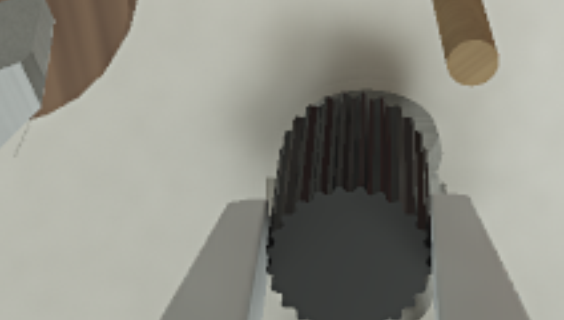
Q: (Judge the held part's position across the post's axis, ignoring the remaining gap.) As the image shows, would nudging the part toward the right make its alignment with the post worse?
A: No
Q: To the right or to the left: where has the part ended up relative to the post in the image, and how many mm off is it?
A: To the left, 14.4 mm
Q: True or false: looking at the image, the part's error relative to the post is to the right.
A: False
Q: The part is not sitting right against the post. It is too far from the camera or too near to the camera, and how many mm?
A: Too far from the camera, by 7.0 mm.
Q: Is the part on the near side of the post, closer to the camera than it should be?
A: No
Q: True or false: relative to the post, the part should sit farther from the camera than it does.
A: False
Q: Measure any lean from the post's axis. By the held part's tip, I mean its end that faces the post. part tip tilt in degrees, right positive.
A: 4
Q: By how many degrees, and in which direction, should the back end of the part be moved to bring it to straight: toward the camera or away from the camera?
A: 6°, away from the camera
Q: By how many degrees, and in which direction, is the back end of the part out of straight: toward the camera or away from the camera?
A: 6°, toward the camera
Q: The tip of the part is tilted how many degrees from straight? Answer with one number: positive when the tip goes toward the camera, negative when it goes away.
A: -6°
